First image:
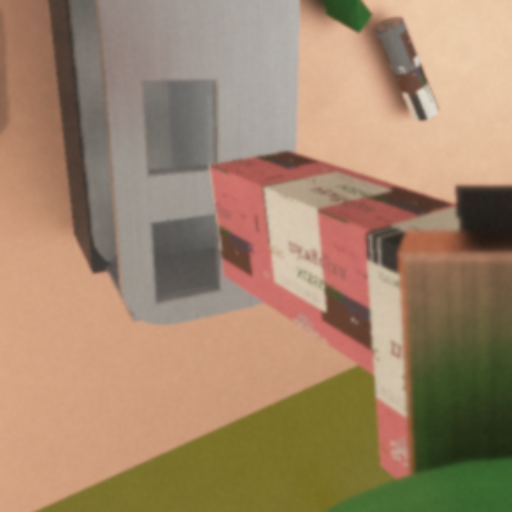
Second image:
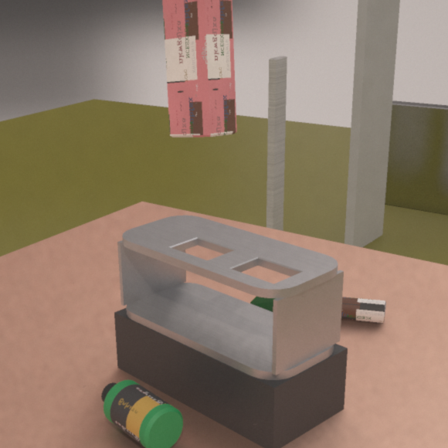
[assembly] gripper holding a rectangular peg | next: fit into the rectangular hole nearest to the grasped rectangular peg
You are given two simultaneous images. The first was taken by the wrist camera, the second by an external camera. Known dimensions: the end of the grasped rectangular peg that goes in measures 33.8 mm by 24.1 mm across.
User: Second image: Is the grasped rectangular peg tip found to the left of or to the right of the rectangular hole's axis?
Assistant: right
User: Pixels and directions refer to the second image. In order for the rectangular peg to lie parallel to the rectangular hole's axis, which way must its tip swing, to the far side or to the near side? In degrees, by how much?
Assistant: far side, 9°
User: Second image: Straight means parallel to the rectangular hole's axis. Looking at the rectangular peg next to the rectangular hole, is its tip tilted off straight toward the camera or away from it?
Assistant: Its tip is tilted off toward the camera.
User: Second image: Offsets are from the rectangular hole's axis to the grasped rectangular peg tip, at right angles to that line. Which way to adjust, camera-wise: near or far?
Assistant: Far.
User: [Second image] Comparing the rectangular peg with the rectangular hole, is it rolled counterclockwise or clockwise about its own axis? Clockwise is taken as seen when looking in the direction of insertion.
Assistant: counterclockwise
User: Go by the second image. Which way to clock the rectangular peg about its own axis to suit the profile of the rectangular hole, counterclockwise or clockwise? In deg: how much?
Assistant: clockwise, 3°
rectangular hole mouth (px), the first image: (183, 127)
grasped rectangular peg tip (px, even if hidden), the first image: (255, 211)
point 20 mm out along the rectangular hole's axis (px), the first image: (200, 143)
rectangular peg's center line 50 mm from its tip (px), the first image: (348, 255)
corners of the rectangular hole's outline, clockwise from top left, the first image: (143, 82), (216, 81), (218, 168), (149, 174)
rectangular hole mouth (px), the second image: (202, 248)
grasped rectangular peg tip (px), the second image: (203, 135)
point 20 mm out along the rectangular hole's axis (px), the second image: (201, 219)
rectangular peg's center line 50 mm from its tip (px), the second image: (199, 51)
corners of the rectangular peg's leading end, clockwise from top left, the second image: (172, 137), (196, 134), (234, 133), (210, 136)
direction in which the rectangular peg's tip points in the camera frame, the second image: [0.06, 0.97, 0.23]
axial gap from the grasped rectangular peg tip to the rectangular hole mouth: 75.7 mm
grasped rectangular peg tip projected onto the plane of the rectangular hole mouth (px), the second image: (204, 250)
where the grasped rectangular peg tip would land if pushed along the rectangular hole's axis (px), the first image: (179, 138)
